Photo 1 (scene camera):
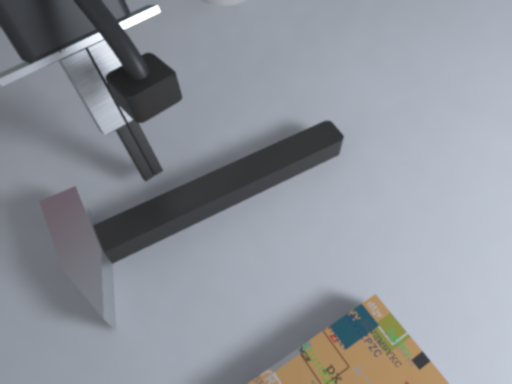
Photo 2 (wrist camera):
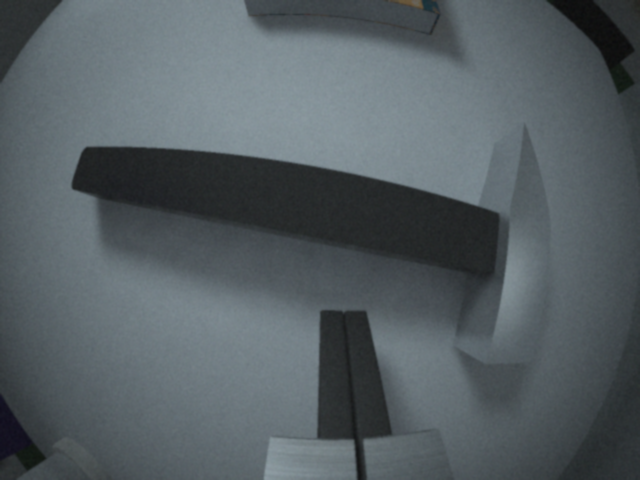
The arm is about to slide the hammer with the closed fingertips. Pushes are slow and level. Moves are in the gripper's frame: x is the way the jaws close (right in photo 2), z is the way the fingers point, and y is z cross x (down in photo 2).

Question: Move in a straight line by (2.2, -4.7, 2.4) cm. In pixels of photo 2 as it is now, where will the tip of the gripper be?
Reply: (394, 195)

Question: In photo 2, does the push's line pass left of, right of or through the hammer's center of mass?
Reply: Left of it

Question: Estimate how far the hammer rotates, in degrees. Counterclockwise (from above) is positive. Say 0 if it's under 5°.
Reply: -24

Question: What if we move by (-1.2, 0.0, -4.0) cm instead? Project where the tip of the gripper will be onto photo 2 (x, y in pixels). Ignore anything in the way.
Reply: (309, 399)

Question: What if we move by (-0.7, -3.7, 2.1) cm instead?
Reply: (329, 217)

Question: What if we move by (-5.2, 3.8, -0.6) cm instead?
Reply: (234, 376)

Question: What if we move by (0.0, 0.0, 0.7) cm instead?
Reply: (342, 309)

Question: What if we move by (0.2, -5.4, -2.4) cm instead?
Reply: (372, 205)

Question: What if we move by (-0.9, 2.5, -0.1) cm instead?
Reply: (319, 360)
